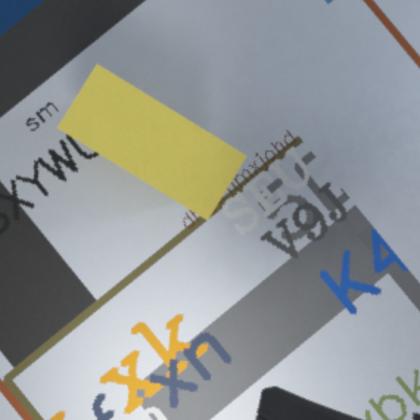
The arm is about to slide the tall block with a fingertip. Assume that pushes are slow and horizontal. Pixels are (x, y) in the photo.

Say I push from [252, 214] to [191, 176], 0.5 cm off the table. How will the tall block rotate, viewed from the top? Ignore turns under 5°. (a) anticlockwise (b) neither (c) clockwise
b
